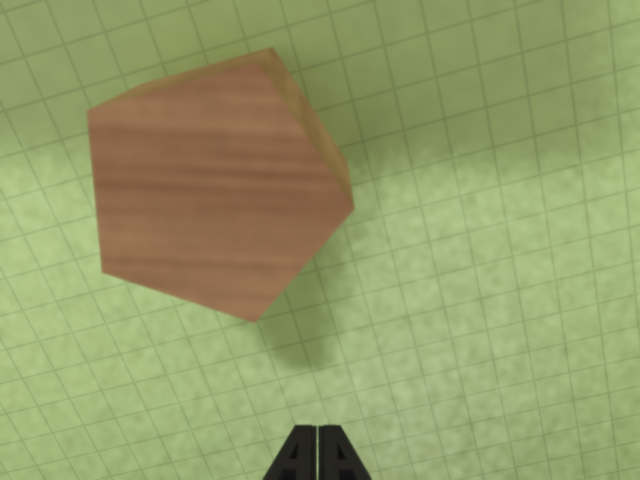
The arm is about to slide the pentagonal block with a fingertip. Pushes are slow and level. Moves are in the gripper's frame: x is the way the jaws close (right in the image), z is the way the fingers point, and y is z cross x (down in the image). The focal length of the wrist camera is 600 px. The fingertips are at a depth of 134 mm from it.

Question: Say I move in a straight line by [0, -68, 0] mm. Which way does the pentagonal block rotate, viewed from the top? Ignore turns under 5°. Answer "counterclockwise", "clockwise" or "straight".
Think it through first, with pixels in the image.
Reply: The push goes from [317, 434] to [319, 132].
In the image, it goes mostly up.
The center of mass is at [225, 176].
The push's line passes right of the center of mass.
Pushing up, right of the center of mass, turns it counterclockwise.
Answer: counterclockwise
